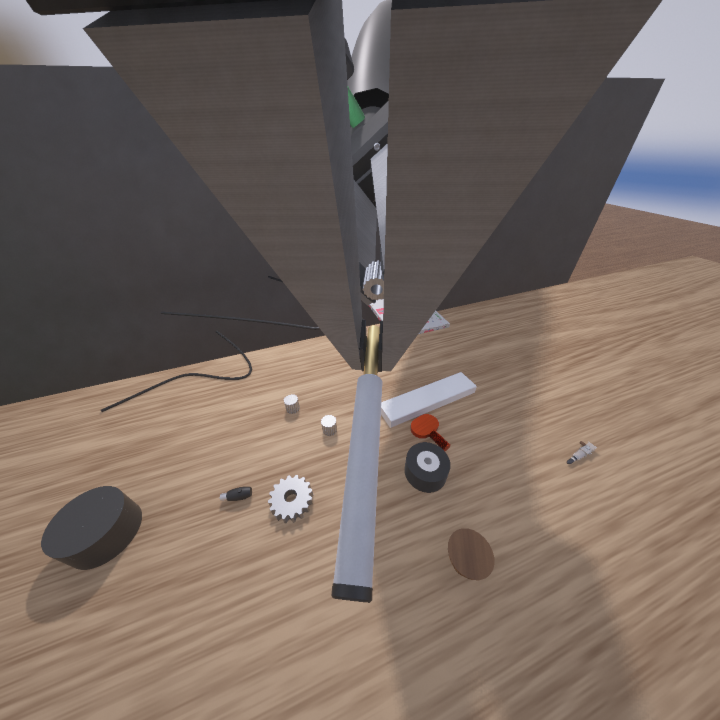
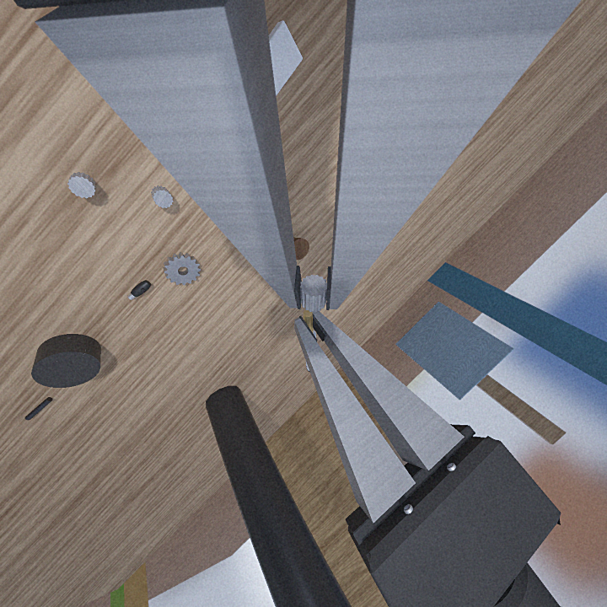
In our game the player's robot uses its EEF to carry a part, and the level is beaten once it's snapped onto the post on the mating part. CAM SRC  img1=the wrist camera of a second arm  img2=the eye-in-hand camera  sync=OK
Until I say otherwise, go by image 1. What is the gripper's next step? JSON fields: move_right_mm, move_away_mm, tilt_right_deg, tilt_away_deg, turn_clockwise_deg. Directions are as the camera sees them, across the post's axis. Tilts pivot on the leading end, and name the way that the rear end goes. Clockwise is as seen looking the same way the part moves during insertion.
{"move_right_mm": 0.6, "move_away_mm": 8.4, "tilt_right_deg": -1, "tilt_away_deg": 2, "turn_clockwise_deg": 0}
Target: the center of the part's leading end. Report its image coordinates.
(376, 289)
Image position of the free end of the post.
(374, 330)
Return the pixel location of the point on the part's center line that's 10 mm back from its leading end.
(377, 278)
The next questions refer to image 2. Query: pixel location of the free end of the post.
(307, 313)
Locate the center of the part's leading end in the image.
(313, 301)
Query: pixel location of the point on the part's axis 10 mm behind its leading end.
(313, 291)
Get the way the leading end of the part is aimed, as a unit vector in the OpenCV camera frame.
[0.01, 0.55, 0.83]
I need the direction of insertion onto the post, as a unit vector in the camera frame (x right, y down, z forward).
[0.05, 0.57, 0.82]
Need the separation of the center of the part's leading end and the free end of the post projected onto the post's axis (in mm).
24.6
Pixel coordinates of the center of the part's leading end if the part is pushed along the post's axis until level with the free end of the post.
(314, 321)
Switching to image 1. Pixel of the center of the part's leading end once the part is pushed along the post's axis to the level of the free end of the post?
(374, 318)
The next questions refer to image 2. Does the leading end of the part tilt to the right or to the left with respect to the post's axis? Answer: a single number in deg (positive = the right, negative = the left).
-2
